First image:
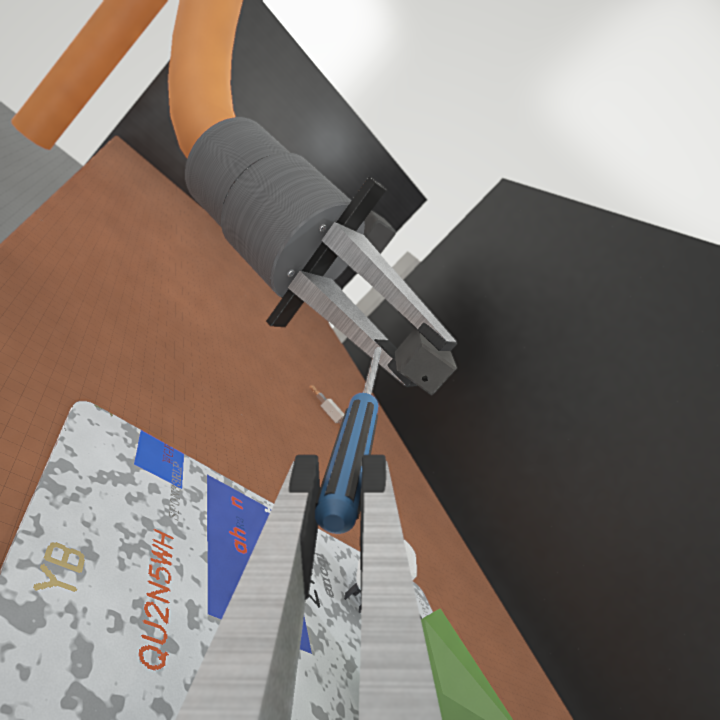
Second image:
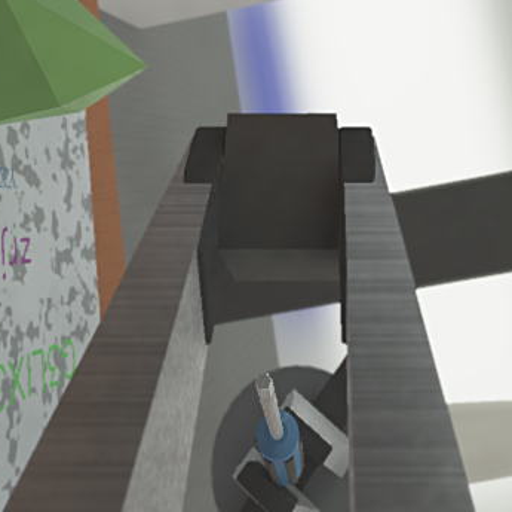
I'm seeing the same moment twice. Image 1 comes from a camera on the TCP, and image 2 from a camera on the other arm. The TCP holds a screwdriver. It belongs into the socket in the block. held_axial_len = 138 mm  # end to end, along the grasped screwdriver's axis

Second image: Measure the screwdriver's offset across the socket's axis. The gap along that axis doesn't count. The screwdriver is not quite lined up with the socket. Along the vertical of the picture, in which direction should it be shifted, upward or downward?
Upward
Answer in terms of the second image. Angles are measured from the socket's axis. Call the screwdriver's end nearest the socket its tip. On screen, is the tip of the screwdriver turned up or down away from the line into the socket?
up
